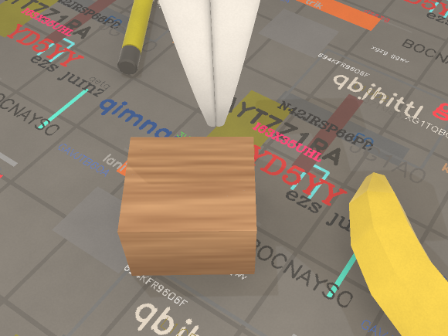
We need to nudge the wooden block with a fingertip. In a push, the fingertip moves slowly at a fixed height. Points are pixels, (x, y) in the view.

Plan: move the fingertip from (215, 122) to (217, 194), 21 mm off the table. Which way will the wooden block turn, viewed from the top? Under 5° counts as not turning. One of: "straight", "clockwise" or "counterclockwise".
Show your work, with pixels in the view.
In the view, it goes mostly down.
The center of mass is at (192, 205).
The push's line passes right of the center of mass.
Pushing down, right of the center of mass, turns it clockwise.
Answer: clockwise
